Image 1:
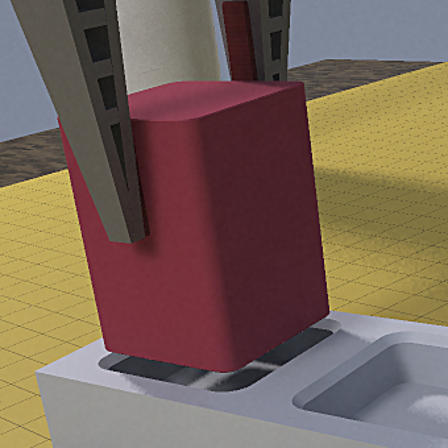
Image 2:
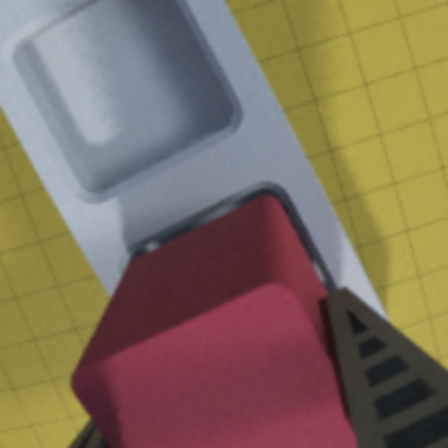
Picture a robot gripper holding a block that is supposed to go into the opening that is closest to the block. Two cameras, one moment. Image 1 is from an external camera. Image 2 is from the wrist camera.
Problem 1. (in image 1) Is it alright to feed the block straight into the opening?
Yes. It's lined up and straight, so push it straight in.
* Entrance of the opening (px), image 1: [221, 343]
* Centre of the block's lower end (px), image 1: [218, 330]
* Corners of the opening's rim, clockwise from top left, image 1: [99, 363], [211, 305], [340, 324], [233, 390]
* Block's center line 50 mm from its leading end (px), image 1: [184, 115]
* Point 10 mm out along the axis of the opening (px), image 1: [214, 304]
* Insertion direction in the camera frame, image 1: [0.11, 0.90, 0.43]
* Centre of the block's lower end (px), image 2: [235, 301]
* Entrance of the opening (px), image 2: [235, 295]
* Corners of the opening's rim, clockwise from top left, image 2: [120, 260], [273, 183], [348, 326], [202, 393]
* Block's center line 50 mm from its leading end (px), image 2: [229, 415]
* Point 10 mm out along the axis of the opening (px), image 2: [235, 312]
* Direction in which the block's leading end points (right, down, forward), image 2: [0.02, -0.17, 0.99]
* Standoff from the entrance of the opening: 3 mm
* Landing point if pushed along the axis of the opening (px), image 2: [236, 295]
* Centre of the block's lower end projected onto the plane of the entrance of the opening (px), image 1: [220, 343]
